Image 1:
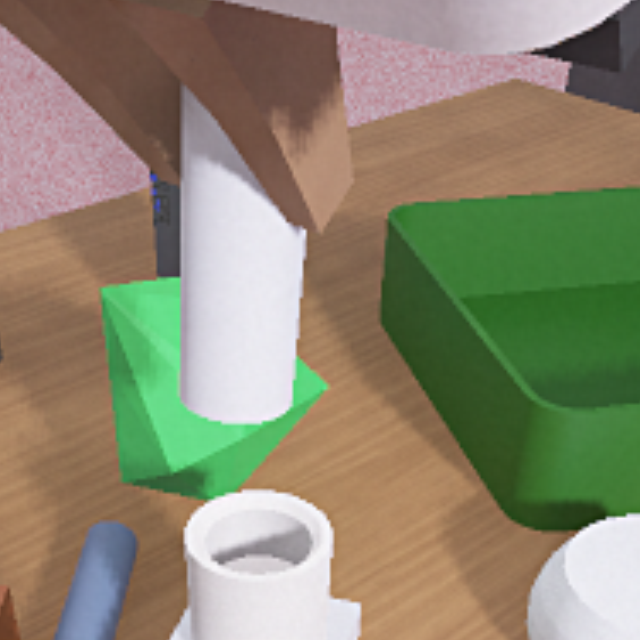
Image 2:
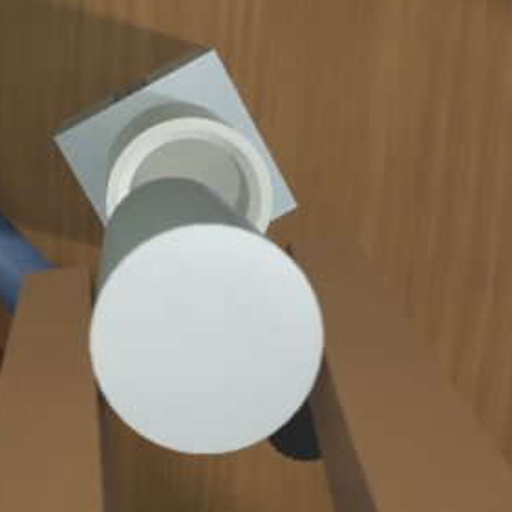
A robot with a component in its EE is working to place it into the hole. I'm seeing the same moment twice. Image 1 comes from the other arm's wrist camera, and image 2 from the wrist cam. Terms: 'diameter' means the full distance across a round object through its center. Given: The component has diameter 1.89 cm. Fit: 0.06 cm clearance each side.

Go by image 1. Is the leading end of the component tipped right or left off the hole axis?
left
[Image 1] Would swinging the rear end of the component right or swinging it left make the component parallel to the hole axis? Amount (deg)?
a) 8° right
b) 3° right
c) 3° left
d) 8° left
c
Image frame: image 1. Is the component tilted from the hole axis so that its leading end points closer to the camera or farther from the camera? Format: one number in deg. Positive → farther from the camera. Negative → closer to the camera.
-4
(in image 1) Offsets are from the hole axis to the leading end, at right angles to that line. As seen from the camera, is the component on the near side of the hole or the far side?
far
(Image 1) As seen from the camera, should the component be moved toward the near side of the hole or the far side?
near
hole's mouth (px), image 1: [258, 533]
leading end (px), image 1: [235, 397]
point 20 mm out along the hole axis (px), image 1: [258, 439]
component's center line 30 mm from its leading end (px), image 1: [244, 209]
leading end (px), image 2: [173, 247]
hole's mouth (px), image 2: [189, 200]
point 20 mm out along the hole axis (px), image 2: [202, 229]
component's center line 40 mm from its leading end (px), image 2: [198, 316]
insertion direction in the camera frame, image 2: [-0.05, -0.15, 0.99]
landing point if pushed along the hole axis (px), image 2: [161, 206]
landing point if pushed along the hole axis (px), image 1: [238, 525]
